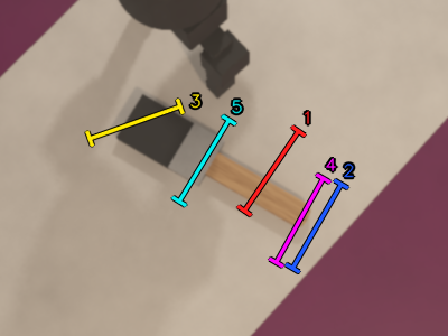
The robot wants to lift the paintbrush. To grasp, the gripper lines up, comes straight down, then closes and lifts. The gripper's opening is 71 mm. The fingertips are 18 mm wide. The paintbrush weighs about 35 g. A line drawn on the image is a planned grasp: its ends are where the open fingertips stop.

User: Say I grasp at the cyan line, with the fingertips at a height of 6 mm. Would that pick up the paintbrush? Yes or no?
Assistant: Yes
